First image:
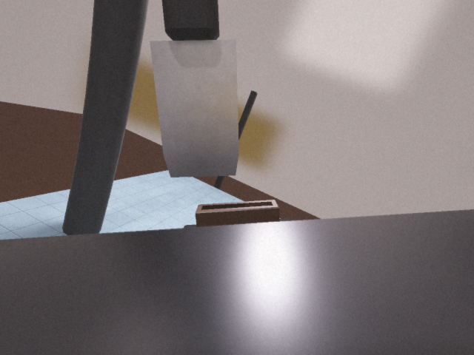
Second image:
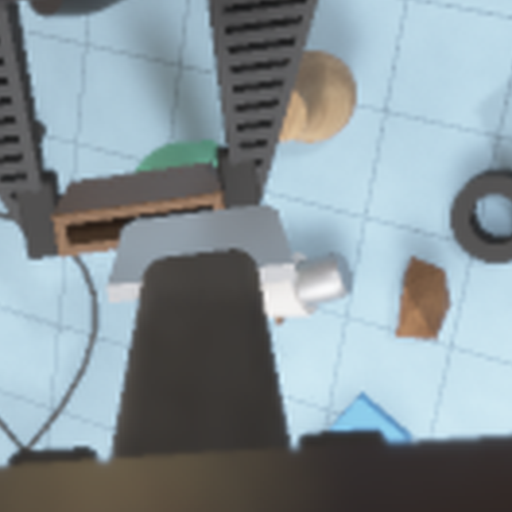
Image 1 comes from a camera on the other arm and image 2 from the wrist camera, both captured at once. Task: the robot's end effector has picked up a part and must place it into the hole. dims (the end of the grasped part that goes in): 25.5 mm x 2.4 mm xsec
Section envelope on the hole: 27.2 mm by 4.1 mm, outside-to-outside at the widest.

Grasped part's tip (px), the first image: x=203, y=176
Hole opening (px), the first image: x=237, y=205
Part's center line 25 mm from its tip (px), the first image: x=198, y=101
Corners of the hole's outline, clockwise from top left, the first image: x=202, y=205, x=271, y=201, x=273, y=205, x=201, y=209
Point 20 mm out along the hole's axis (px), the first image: x=234, y=154
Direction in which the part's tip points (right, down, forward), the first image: [0.02, 0.96, 0.27]
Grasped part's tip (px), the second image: x=201, y=215
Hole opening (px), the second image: x=140, y=225
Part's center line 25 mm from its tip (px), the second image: x=201, y=252
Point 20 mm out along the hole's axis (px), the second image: x=137, y=251
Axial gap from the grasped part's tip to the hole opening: 13.3 mm
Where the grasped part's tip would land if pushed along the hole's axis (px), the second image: x=199, y=200
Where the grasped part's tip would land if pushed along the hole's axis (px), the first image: x=207, y=210
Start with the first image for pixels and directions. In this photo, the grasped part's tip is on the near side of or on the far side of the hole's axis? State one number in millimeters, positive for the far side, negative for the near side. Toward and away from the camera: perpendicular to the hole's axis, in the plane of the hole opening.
-2.2
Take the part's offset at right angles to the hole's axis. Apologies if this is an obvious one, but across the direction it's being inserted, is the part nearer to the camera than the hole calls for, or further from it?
nearer
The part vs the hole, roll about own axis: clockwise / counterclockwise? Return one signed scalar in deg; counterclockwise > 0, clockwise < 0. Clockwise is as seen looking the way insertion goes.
-1
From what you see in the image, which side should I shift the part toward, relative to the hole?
The right
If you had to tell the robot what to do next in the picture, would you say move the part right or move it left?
I'd say move it right.
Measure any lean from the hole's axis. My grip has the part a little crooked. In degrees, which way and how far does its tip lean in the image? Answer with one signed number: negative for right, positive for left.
2°
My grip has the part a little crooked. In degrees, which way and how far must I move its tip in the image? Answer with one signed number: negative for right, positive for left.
-2°
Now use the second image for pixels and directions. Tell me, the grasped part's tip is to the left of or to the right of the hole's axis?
Right
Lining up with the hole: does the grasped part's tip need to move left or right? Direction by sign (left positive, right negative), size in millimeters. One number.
10.7
